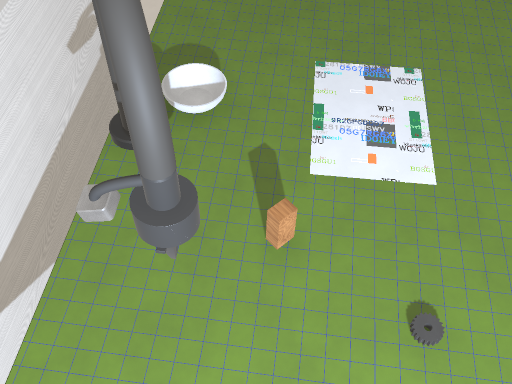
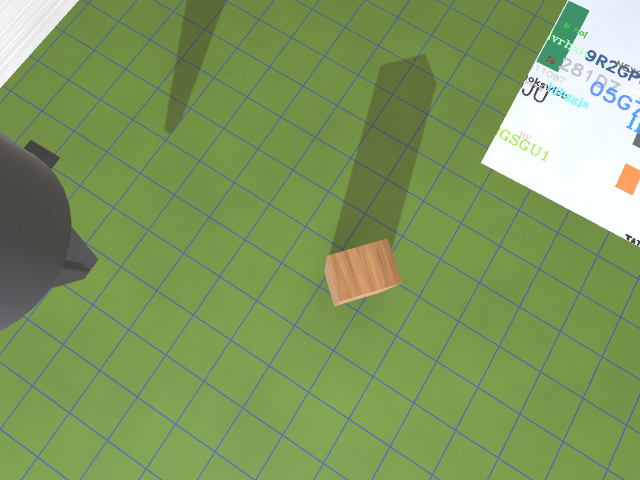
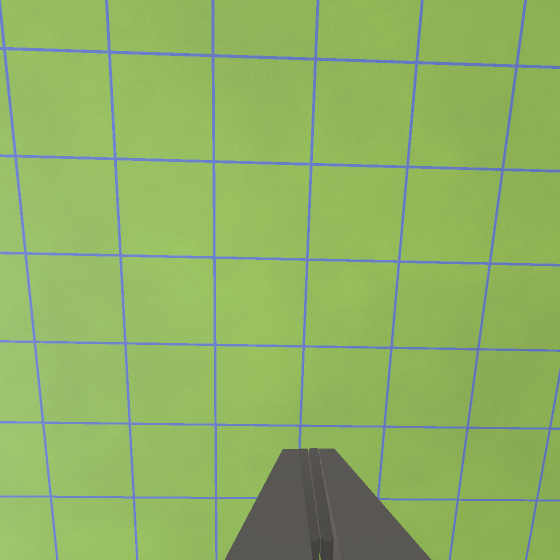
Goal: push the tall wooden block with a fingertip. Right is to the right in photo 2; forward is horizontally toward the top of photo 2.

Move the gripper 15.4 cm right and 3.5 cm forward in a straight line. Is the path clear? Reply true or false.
true
